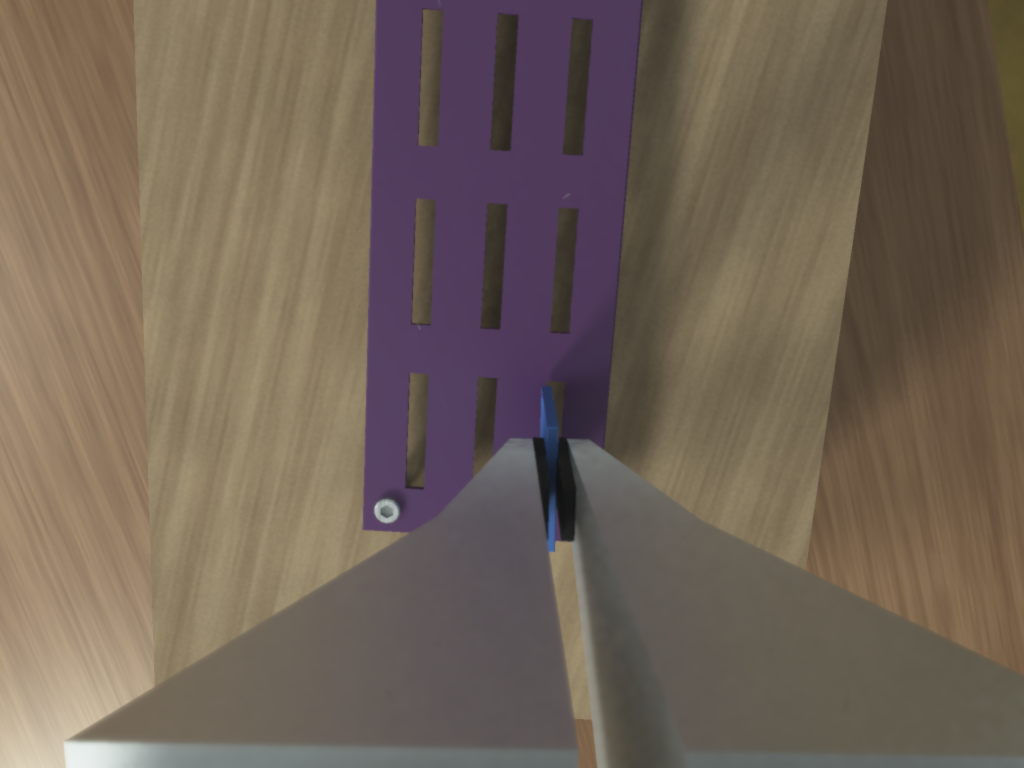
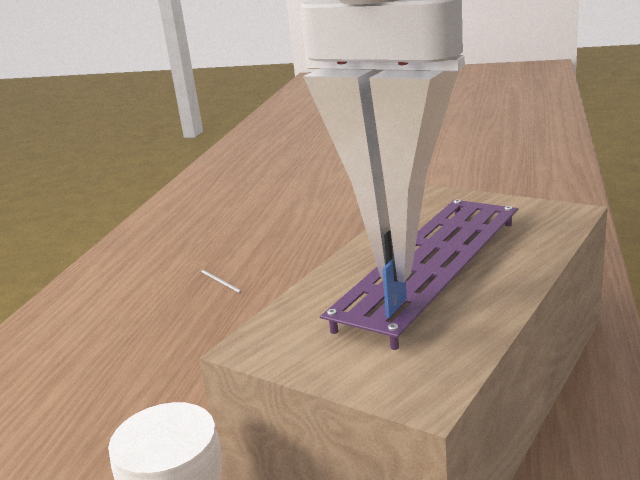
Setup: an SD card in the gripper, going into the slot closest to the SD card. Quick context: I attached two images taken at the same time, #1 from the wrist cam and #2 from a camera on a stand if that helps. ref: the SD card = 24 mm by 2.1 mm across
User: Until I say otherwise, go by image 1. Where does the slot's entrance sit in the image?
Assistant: (551,440)
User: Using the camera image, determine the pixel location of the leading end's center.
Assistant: (545,440)
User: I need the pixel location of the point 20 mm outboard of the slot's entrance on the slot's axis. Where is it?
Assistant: (556,469)
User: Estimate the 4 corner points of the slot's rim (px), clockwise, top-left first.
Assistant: (546,381), (565,382), (557,497), (538,496)
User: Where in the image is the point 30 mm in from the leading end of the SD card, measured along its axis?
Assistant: (550,487)
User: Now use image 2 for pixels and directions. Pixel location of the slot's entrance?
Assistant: (398,311)
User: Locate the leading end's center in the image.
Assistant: (396,308)
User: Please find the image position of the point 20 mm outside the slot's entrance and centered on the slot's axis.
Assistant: (396,281)
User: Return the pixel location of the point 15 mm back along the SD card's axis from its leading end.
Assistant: (395,285)
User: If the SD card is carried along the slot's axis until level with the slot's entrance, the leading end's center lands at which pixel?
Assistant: (396,310)
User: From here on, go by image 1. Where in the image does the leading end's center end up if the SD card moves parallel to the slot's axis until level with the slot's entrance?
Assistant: (544,438)
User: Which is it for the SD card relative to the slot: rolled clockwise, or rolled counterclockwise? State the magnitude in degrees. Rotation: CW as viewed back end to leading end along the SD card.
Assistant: counterclockwise, 2.5°
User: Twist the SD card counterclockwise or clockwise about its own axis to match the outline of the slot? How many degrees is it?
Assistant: clockwise, 2.5°
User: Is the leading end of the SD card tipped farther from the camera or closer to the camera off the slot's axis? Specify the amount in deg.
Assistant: 0.0°
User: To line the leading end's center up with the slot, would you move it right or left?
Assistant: right
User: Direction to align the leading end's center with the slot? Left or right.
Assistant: right
